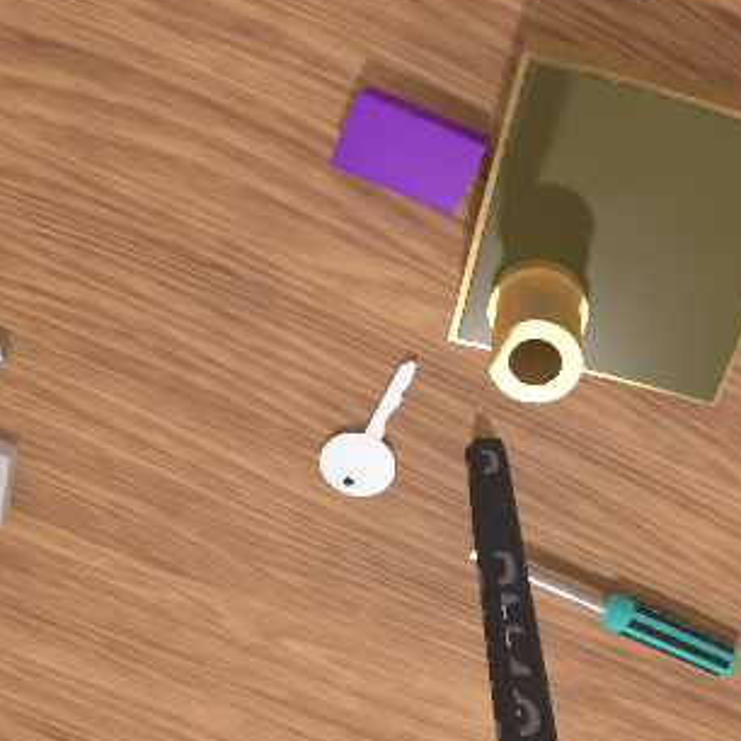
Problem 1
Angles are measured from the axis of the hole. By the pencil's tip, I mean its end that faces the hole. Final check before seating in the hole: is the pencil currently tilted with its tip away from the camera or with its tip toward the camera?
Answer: It is tilted with its tip 4° away from the camera.
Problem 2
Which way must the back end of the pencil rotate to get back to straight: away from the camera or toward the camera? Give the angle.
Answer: Away from the camera, 4°
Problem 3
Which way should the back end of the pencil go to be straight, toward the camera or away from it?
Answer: Away from the camera, by 4°.
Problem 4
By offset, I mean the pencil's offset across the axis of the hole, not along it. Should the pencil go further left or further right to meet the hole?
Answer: right
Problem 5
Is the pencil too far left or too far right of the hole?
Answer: left
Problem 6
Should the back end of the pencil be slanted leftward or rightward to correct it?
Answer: It should be slanted leftward.
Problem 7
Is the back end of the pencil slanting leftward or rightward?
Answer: It slants rightward.
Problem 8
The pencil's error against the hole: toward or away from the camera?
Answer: Away
